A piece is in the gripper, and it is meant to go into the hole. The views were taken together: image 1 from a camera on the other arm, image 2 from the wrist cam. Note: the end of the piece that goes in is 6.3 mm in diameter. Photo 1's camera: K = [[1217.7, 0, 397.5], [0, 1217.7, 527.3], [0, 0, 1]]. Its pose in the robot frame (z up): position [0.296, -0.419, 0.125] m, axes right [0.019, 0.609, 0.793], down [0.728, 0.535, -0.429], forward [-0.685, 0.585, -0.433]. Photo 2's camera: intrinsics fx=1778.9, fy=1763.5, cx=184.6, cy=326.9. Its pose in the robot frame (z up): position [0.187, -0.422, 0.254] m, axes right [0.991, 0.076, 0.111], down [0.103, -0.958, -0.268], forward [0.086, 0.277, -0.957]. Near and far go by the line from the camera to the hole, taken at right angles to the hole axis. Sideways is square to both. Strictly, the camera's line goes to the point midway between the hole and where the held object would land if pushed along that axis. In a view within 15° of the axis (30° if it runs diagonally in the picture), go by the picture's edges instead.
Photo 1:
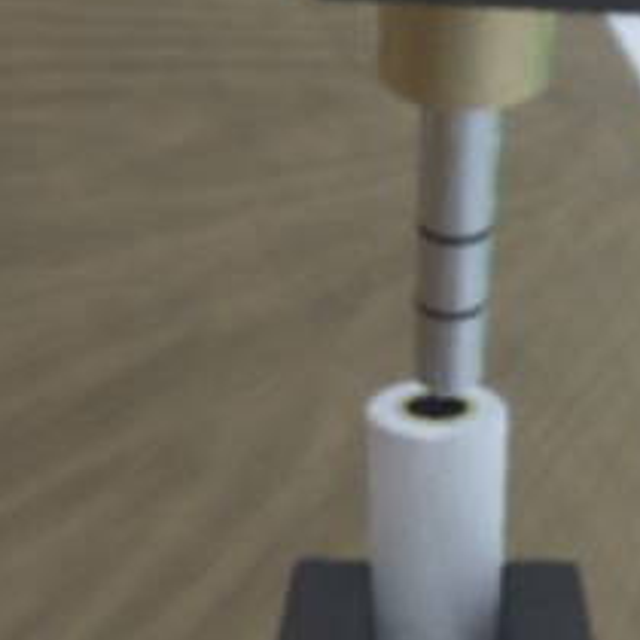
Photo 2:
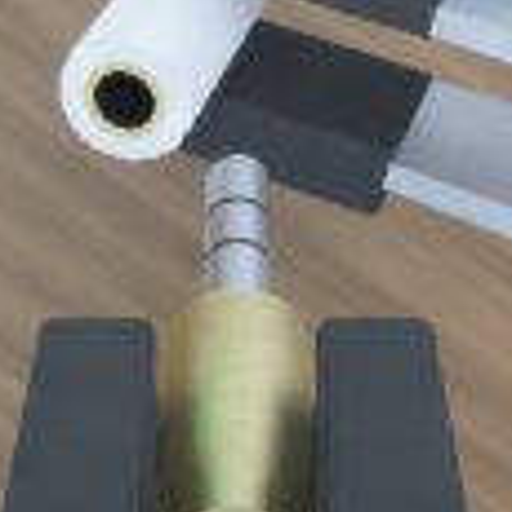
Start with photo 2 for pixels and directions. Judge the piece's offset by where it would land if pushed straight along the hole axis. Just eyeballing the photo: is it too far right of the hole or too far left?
It's too far right.

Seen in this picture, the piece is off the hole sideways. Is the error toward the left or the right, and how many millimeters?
Toward the right, 14.5 mm

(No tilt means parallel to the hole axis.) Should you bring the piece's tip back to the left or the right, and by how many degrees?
The right, 13°
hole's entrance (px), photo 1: [436, 406]
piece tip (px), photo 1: [446, 381]
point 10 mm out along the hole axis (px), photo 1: [436, 320]
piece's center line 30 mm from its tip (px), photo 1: [461, 71]
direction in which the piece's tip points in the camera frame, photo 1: [-0.01, 0.71, 0.70]
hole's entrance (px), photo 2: [124, 100]
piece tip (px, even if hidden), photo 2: [238, 177]
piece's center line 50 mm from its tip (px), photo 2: [235, 496]
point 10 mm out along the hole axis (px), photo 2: [95, 142]
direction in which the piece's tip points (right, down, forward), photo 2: [0.03, -0.58, 0.81]
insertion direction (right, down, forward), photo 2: [0.28, -0.55, 0.79]
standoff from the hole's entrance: 0.96 cm
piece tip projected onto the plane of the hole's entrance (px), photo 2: [260, 134]
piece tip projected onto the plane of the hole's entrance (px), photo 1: [445, 471]

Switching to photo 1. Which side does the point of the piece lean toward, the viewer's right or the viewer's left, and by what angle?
The viewer's left, 2°

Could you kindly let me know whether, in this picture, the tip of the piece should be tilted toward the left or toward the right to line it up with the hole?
The tip should be tilted toward the right.
